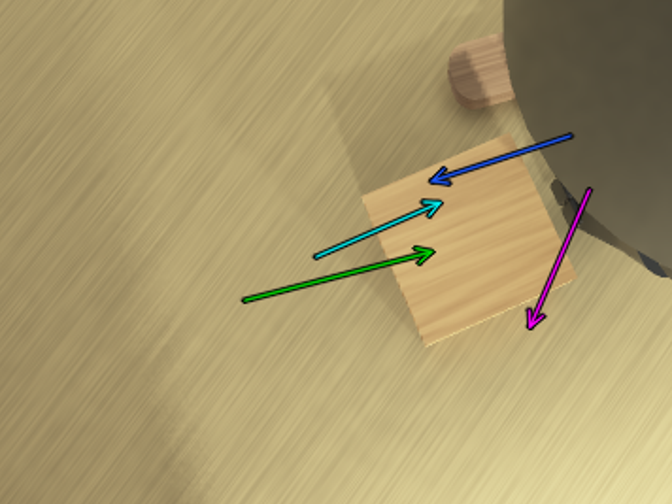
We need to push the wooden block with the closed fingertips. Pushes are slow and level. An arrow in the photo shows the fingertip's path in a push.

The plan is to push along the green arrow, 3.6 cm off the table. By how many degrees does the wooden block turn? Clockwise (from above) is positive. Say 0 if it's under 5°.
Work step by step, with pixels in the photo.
The push goes from (244, 300) to (431, 251).
In the photo, it goes mostly right.
The center of mass is at (464, 246). Projected to the push's height, it's at (467, 240).
The push's line passes through the center of mass.
Pushing right, through the center of mass, slides it with almost no turn.
Answer: 0
